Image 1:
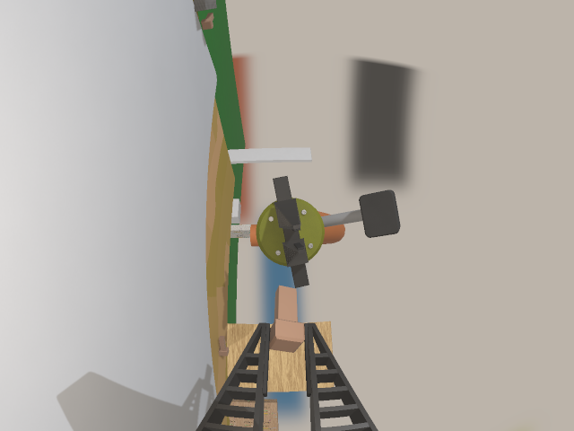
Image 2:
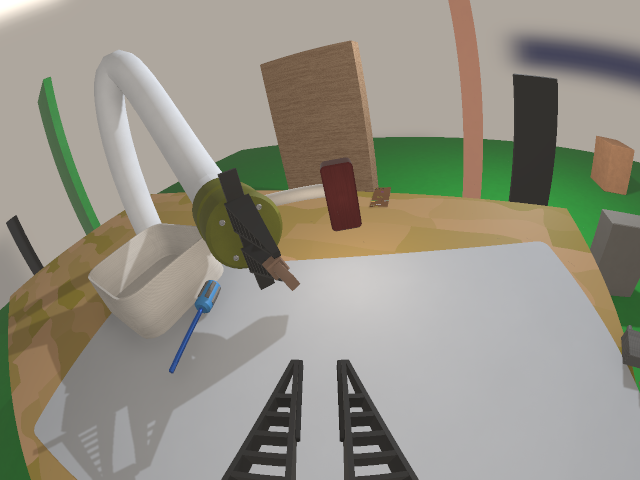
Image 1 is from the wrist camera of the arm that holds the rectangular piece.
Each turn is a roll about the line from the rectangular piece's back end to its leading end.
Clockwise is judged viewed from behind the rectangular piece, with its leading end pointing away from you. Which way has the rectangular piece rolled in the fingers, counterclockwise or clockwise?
clockwise

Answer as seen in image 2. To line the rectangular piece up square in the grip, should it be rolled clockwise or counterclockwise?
clockwise

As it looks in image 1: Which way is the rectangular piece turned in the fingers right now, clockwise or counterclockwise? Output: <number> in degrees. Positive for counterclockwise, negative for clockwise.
-18
